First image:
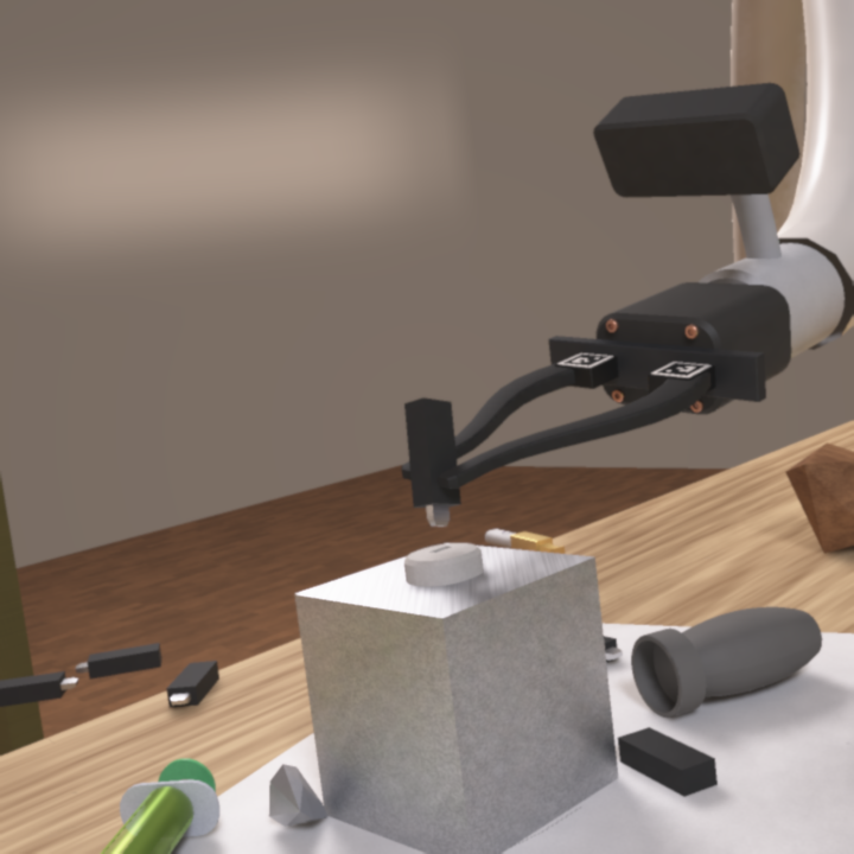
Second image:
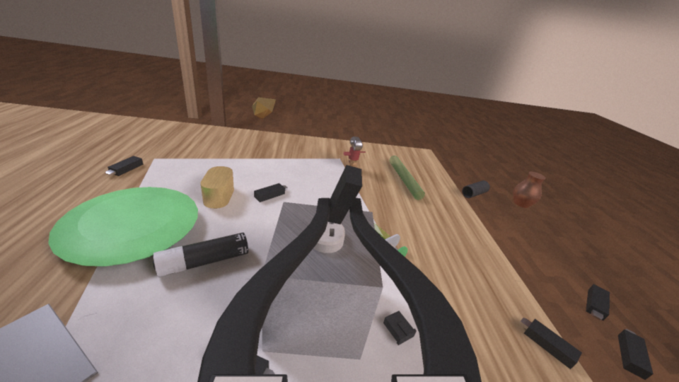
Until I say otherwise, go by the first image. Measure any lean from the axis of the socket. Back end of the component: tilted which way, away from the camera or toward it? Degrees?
Away from the camera, 18.0°
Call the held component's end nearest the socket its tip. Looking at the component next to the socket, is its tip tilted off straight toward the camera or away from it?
Its tip is tilted off toward the camera.
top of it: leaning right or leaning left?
right
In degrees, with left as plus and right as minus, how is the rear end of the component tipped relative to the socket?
-1.7°
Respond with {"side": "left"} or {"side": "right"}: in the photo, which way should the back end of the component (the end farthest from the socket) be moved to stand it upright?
{"side": "left"}
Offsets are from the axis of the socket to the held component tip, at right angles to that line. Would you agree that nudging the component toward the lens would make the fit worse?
Yes
